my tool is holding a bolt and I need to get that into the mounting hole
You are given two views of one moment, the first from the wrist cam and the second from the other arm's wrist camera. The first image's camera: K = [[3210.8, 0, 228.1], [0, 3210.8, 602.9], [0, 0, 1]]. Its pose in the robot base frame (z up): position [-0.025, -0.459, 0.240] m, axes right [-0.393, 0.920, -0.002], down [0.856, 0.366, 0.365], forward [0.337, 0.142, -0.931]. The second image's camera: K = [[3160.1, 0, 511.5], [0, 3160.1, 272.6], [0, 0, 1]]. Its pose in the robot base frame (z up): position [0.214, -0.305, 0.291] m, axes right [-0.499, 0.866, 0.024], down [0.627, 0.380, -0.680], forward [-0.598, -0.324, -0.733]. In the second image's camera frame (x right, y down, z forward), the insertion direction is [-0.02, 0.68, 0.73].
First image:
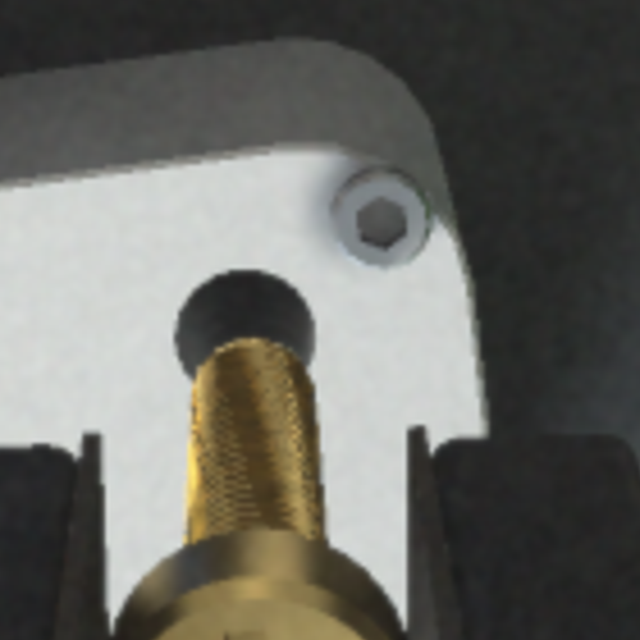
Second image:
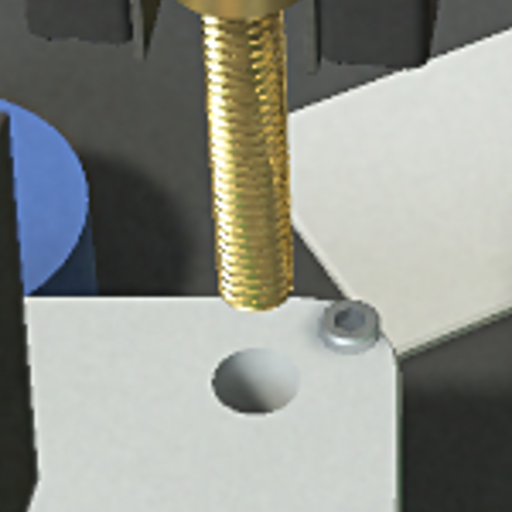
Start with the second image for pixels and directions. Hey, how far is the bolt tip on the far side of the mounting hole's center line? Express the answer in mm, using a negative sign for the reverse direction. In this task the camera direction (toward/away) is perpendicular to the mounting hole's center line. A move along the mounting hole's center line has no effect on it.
0.4
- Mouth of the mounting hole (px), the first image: (245, 337)
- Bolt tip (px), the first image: (253, 397)
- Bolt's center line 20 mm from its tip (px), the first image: (255, 505)
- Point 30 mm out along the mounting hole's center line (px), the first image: (247, 486)
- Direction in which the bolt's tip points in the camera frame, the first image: [0.00, -0.37, 0.93]
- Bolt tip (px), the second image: (256, 287)
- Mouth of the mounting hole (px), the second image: (256, 381)
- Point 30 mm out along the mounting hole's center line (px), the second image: (246, 185)
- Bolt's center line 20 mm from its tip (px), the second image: (249, 150)
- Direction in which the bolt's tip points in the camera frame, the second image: [-0.02, 0.68, 0.73]
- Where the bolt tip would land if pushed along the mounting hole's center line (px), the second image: (261, 378)
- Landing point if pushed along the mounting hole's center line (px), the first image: (252, 330)

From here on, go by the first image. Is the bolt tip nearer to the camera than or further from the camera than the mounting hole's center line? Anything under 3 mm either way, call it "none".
none

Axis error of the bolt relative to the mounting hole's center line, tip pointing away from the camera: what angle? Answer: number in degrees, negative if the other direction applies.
0
